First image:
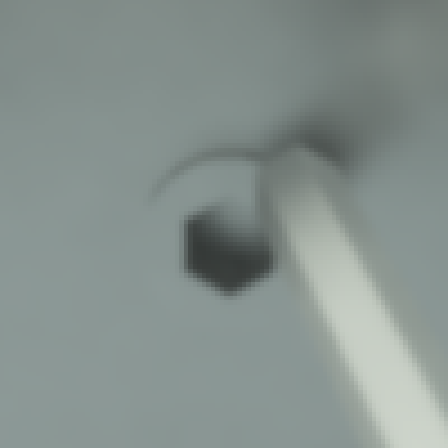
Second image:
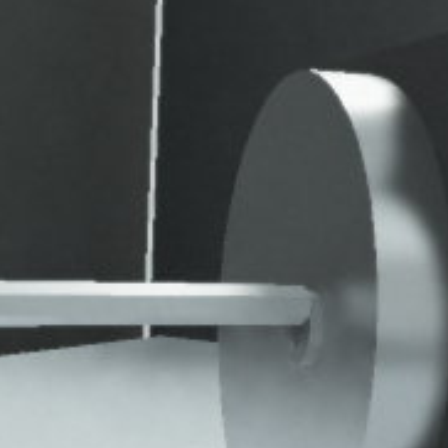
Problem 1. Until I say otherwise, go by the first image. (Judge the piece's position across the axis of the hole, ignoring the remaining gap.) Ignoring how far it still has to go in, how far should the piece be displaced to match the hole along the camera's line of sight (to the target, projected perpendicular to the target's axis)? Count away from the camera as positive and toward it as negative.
+3.5 mm

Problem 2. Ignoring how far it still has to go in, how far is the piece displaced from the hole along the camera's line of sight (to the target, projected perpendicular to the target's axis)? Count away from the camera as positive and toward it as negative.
-3.5 mm

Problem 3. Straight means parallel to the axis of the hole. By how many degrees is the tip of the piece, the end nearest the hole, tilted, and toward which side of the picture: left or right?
11.4° to the left

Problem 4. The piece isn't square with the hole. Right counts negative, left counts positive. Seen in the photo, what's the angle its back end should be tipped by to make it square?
11.4°

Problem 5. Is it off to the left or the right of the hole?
right
